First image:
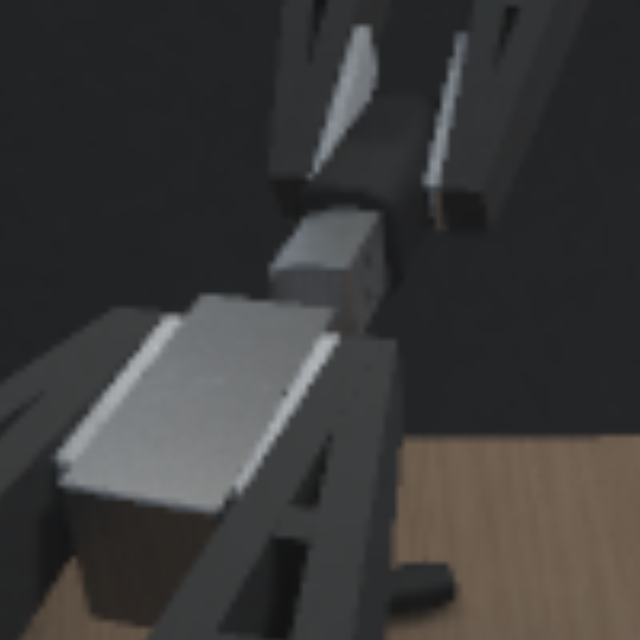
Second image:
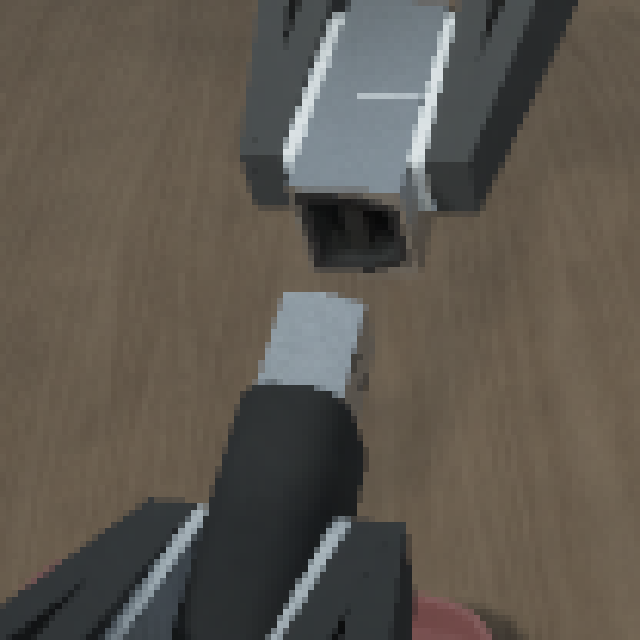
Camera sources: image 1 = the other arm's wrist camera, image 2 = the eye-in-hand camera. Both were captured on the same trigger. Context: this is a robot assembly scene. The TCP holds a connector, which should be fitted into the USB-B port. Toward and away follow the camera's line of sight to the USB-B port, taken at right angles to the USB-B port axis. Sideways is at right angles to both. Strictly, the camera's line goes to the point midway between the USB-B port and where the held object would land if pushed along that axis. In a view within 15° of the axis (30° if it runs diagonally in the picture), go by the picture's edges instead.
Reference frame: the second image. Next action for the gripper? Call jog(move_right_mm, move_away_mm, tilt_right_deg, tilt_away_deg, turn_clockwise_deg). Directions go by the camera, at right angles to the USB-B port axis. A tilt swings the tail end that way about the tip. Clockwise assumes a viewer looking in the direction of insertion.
jog(-0.2, 0.1, 0, 0, 0)
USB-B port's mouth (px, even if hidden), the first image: (276, 364)
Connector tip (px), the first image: (311, 302)
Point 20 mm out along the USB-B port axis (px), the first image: (340, 259)
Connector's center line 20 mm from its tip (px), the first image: (368, 210)
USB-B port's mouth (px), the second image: (354, 233)
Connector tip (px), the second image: (332, 320)
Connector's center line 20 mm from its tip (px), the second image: (285, 501)
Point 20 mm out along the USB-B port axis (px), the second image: (310, 397)
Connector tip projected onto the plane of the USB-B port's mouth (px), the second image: (356, 233)
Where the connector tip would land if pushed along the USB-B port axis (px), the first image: (273, 363)
